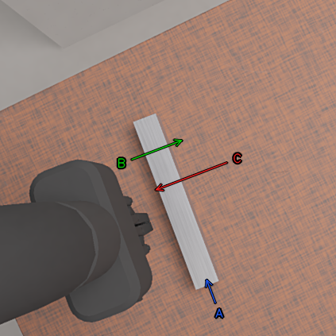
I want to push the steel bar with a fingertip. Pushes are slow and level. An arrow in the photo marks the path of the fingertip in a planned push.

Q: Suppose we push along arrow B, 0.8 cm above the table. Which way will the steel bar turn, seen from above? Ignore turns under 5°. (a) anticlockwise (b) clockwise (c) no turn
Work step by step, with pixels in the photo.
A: The push goes from (131, 159) to (181, 140).
In the photo, it goes mostly right.
The center of mass is at (177, 200).
The push's line passes above the center of mass.
Pushing right, above the center of mass, turns it clockwise.
Answer: b
